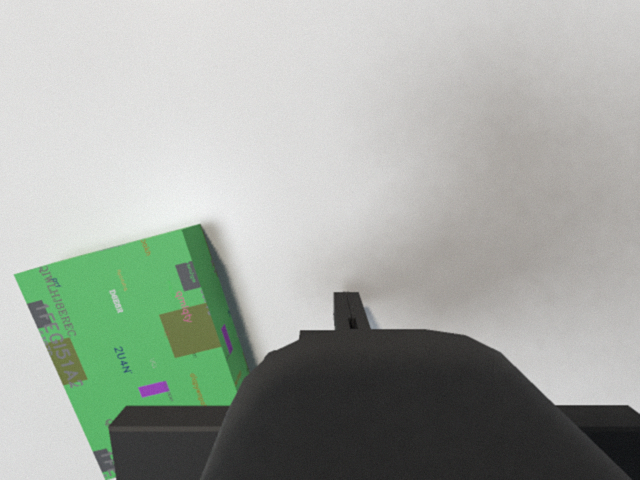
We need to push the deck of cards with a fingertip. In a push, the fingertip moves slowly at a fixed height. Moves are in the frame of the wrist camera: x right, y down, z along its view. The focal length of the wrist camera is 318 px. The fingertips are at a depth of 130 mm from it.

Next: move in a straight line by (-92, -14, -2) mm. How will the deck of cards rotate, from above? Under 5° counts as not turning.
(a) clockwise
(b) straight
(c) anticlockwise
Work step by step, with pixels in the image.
The push goes from (345, 302) to (116, 269).
In the image, it goes mostly left.
The center of mass is at (152, 352).
The push's line passes above the center of mass.
Pushing left, above the center of mass, turns it counterclockwise.
Answer: c

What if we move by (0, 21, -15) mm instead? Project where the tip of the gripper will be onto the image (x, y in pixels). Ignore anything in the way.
(349, 370)

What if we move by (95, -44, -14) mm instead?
(609, 189)

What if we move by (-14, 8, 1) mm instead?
(312, 321)

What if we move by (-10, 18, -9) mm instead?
(321, 353)
